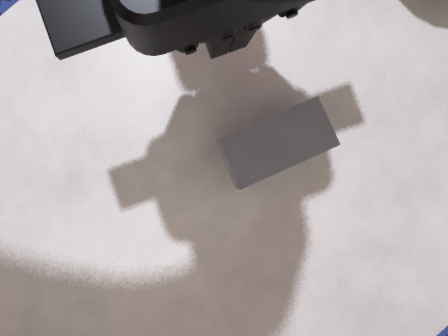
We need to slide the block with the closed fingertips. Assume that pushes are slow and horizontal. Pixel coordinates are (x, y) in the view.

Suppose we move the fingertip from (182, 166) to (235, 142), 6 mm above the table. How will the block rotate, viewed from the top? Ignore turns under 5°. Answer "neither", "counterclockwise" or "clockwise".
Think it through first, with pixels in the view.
In the view, it goes mostly right.
The center of mass is at (274, 143).
The push's line passes above the center of mass.
Pushing right, above the center of mass, turns it clockwise.
Answer: clockwise
